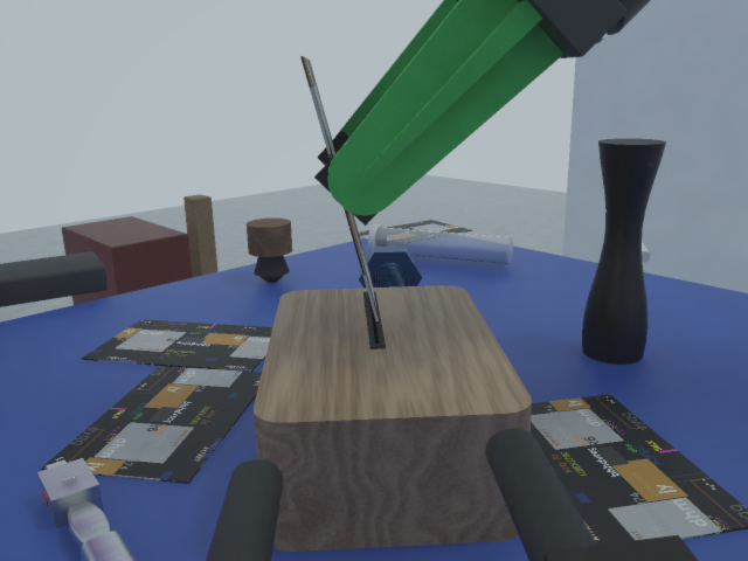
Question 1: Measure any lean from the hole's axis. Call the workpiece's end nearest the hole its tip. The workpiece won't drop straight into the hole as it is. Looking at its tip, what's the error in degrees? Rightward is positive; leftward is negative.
+14°

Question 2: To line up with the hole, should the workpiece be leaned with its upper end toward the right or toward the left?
Its upper end should be leaned toward the right.

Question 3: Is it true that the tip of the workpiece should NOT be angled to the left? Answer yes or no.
no
